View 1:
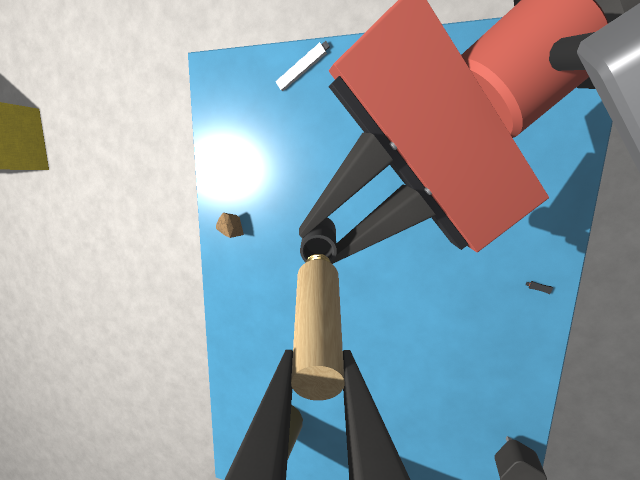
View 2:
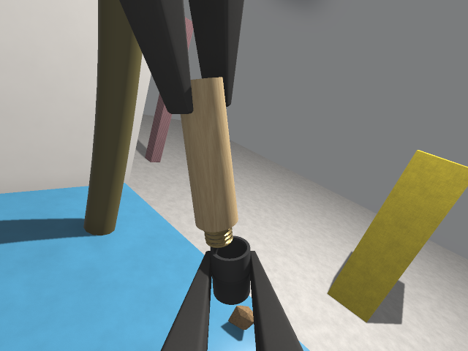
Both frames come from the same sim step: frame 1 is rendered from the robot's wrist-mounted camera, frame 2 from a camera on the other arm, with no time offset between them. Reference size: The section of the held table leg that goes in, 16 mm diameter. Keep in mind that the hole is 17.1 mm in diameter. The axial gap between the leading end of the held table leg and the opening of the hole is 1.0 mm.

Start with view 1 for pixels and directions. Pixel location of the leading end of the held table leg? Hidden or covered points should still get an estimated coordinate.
x=318, y=264
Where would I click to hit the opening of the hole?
x=318, y=251
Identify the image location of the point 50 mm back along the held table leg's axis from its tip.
x=317, y=322
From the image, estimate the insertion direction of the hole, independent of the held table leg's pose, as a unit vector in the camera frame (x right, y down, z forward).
[0.05, -0.46, 0.89]
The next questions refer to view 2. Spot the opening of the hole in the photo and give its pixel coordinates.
x=230, y=247
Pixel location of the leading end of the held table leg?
x=219, y=239
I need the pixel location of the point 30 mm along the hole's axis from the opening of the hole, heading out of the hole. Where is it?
x=228, y=197
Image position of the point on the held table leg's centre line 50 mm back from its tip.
x=208, y=154
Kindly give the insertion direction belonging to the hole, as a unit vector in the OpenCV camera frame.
[0.03, 0.93, 0.37]
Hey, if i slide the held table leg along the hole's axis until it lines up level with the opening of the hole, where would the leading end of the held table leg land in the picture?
x=219, y=241
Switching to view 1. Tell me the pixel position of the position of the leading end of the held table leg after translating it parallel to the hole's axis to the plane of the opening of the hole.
x=318, y=263
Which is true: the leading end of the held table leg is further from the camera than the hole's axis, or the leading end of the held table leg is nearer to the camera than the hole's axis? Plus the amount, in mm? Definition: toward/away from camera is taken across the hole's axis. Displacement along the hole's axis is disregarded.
further, 8.1 mm
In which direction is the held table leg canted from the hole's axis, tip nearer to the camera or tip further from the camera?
nearer
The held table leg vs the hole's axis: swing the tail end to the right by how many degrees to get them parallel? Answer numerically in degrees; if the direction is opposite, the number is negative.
-2
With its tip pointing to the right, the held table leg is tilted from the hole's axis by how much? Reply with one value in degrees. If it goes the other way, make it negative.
-2
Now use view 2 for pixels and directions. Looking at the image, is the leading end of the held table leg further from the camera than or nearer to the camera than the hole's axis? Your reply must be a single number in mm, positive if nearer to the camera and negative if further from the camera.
-5.7
